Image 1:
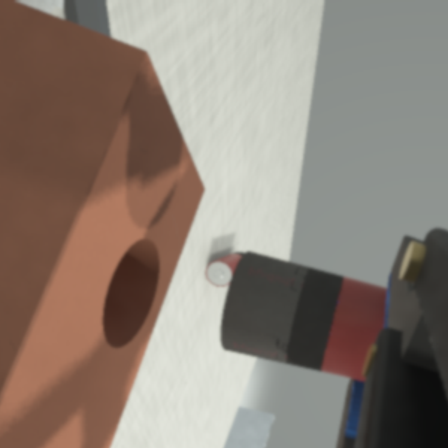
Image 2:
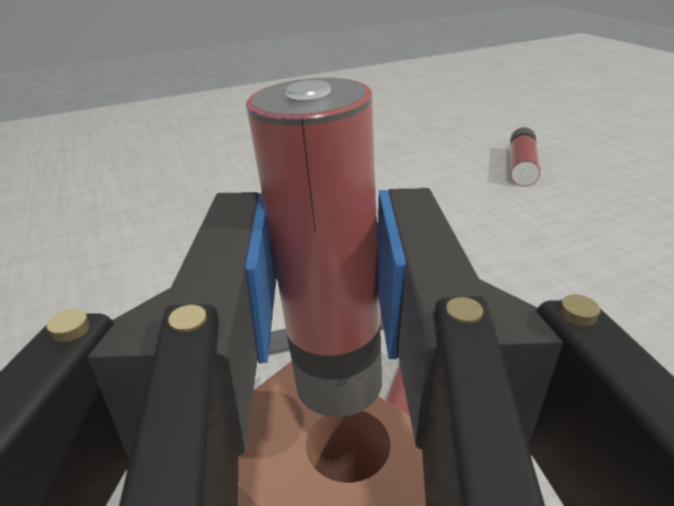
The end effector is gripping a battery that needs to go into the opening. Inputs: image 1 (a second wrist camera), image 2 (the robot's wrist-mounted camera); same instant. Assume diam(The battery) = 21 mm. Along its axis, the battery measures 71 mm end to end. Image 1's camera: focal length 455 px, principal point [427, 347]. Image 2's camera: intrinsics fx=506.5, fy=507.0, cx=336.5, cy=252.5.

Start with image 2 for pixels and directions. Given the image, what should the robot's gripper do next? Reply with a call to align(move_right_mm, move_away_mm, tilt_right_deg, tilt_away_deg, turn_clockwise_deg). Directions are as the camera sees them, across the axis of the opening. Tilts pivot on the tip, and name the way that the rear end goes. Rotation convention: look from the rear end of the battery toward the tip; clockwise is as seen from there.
align(1.7, -5.0, 3, 0, 0)
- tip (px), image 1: [236, 300]
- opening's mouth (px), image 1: [133, 293]
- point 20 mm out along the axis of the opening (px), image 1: [242, 323]
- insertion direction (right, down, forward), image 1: [-0.94, -0.27, -0.22]
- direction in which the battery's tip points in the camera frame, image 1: [-0.95, -0.23, -0.20]
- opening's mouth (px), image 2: [348, 443]
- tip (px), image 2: [339, 382]
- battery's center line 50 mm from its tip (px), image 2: [320, 200]
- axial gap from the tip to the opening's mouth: 17.2 mm
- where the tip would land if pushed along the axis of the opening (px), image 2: [341, 426]
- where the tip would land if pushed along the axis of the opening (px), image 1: [146, 275]
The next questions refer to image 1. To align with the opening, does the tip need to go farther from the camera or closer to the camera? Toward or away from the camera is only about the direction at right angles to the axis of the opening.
closer
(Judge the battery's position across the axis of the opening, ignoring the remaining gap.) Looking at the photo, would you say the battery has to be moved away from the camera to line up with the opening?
No
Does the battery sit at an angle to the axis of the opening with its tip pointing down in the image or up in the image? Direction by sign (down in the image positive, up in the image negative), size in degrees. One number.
2
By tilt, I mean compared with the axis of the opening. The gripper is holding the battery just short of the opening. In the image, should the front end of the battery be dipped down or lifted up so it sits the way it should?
up
